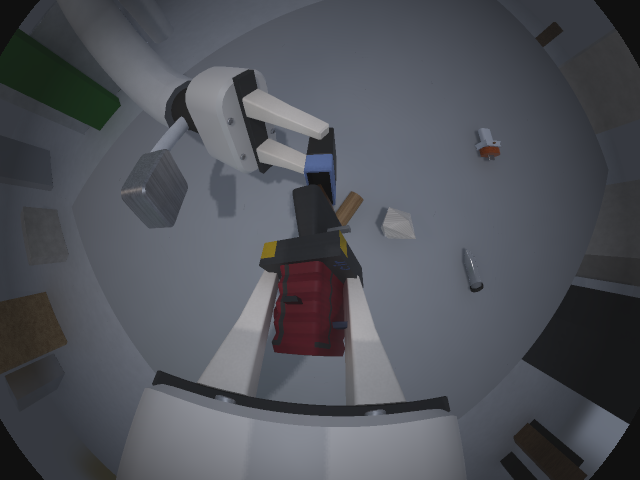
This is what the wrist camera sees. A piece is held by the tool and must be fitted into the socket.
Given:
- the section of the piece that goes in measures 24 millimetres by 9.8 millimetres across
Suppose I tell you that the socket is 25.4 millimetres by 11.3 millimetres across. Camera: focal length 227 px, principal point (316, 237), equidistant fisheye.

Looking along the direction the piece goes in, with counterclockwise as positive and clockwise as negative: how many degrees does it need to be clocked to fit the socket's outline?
-15°

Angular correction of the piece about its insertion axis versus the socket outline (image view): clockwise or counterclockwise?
clockwise

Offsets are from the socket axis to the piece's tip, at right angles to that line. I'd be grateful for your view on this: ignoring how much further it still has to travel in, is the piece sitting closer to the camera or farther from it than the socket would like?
farther

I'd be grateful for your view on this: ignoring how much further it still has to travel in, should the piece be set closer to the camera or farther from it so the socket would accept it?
closer

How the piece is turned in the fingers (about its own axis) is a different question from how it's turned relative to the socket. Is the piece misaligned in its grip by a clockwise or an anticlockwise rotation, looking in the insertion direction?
Anticlockwise
